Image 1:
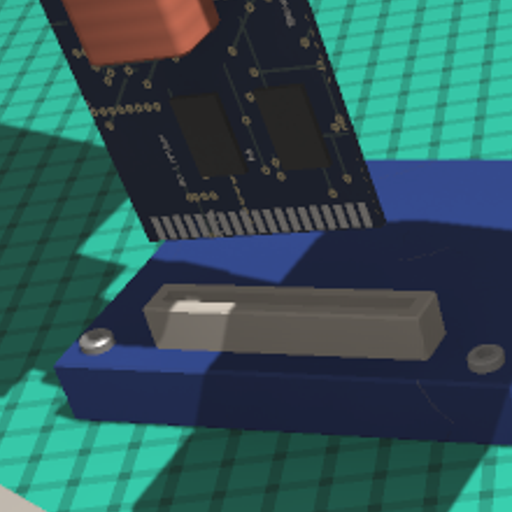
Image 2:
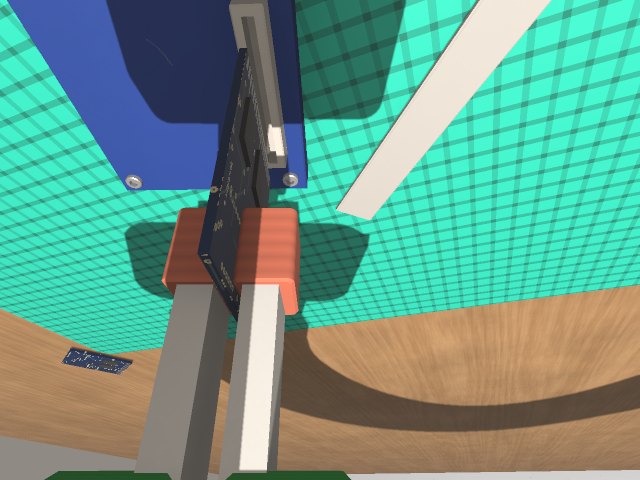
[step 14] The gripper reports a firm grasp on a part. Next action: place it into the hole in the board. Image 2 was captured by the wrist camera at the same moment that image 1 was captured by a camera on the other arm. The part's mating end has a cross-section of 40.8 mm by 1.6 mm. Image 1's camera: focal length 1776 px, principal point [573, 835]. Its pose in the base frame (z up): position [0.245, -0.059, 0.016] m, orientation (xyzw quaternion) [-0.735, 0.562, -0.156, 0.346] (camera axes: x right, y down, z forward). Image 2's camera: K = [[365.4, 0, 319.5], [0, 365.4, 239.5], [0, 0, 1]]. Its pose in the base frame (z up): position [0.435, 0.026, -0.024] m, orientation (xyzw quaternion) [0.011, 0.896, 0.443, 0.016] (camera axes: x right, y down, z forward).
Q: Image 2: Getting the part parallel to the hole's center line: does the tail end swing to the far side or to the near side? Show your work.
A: Leading end at [257, 127]
30 mm back along its center line: [244, 226]
If it were straight, that would be at [239, 218]
The difference has a component of 7.7 px to the far side
At about 3.08 px/mm, that's 7.7 / 3.08 = 2.5 mm
Its tail end leans asin(2.5 / 30) = 5° that way, so its leading end points to the near side
So: Near side
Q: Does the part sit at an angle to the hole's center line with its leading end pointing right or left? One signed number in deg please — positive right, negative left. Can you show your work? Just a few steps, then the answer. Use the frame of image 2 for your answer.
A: Leading end at [257, 127]
30 mm back along its center line: [244, 226]
If it were straight, that would be at [239, 218]
The difference has a component of 6.7 px right
At about 5.03 px/mm, that's 6.7 / 5.03 = 1.3 mm
Its tail end leans asin(1.3 / 30) = 2° that way, so its leading end points left
So: -2
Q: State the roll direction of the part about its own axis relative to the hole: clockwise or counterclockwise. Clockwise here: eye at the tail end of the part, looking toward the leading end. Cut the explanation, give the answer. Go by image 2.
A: Clockwise
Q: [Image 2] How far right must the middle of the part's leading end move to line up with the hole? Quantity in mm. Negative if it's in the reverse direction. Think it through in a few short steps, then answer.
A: Leading end at [257, 127], hole at [262, 102]
Gap along the axis ≈ 10.9 mm
Pushed straight in, it lands at [262, 102]
Its miss has a component of 0.4 px right
Scale that way ≈ 3.84 px/mm
Offset = 0.4 / 3.84 = 0.1 mm
So: -0.1
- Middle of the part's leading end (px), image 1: [264, 232]
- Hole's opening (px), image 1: [285, 299]
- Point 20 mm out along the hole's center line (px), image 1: [247, 173]
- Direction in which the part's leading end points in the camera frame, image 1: [0.25, 0.68, 0.69]
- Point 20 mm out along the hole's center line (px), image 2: [252, 150]
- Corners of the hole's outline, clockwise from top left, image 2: [240, 16], [253, 16], [277, 163], [268, 163]
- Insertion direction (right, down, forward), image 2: [0.02, -0.79, 0.61]
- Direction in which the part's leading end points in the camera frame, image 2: [0.00, -0.85, 0.53]
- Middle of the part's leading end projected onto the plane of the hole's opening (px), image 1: [285, 299]
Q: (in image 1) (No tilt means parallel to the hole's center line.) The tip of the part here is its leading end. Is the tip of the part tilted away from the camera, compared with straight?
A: No
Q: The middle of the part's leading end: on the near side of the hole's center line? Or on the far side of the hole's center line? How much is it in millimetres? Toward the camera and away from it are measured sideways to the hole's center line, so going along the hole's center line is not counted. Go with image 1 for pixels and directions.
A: 0.0 mm
